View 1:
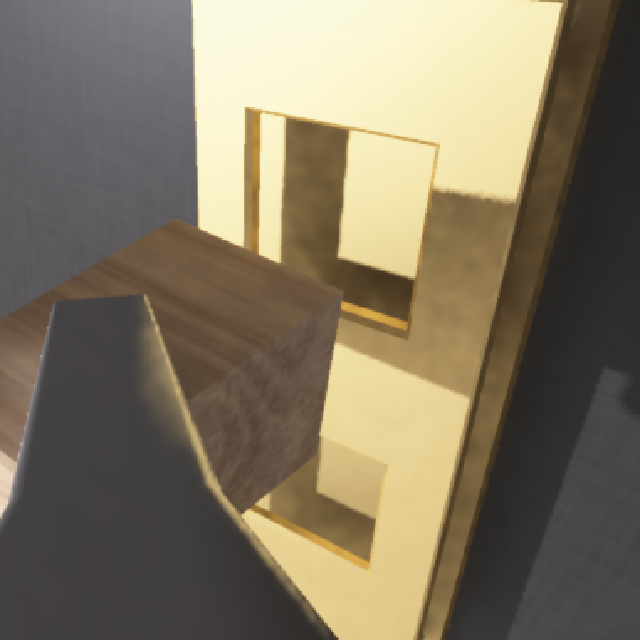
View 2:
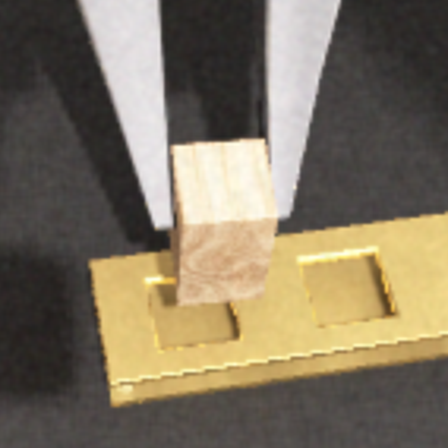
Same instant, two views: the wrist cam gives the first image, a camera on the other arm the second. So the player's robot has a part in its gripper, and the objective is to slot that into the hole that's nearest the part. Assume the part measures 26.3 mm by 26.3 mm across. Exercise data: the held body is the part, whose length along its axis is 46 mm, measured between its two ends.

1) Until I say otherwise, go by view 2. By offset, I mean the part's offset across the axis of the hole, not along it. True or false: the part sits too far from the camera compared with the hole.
True
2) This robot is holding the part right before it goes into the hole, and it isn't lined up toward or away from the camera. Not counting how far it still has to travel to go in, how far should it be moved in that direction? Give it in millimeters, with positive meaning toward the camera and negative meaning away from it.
+3.1 mm
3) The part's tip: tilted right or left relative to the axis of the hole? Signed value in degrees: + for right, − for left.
-1
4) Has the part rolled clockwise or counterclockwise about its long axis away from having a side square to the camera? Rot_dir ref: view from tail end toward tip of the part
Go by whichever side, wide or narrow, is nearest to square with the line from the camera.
counterclockwise
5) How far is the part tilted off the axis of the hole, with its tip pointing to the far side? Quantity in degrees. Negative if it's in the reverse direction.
4
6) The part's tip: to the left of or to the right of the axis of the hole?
right
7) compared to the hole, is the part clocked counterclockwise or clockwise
clockwise
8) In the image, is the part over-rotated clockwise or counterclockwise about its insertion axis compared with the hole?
clockwise
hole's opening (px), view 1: [327, 224]
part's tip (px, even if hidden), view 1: [251, 335]
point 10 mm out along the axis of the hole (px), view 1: [285, 255]
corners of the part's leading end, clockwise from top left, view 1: [183, 222], [341, 291], [316, 444], [182, 368]
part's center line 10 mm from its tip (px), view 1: [200, 370]
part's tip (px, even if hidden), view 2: [215, 266]
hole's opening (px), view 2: [193, 308]
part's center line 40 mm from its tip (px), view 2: [223, 191]
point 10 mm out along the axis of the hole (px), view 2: [194, 291]
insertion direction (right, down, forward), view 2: [-0.03, 0.47, 0.88]
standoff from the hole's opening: 19.9 mm
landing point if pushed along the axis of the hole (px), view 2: [212, 301]
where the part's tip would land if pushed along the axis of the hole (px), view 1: [333, 269]
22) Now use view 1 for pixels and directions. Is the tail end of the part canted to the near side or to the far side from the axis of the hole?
far side
